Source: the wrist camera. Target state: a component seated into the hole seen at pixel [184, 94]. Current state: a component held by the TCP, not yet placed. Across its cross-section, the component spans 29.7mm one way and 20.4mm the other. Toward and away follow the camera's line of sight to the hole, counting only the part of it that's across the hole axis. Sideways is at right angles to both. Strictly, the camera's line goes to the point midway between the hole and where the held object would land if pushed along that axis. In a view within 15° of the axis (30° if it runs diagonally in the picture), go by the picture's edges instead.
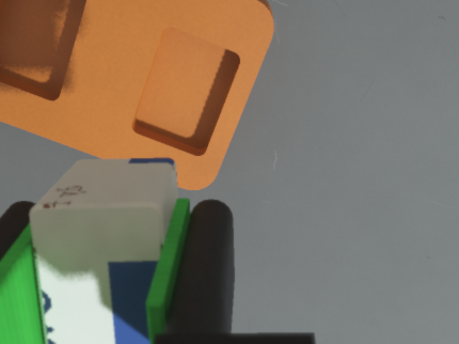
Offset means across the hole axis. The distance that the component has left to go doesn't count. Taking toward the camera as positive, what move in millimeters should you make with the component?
16.6 mm

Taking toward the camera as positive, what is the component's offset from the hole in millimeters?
-16.6 mm

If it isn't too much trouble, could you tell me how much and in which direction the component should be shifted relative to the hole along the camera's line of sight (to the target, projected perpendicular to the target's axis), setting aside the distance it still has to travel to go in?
16.6 mm toward the camera

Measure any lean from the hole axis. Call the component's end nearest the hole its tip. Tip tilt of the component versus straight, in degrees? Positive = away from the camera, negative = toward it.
+6.9°

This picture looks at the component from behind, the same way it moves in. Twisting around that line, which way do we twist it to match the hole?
Clockwise.
